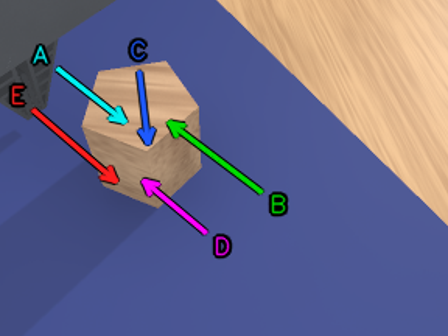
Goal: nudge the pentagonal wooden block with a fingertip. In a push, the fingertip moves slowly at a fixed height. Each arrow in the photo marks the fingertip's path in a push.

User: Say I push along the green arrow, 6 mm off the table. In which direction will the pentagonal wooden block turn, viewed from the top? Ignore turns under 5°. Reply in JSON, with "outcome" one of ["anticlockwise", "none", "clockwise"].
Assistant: {"outcome": "anticlockwise"}

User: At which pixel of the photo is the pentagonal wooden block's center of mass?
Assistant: (145, 135)

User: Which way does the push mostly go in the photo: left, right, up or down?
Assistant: left
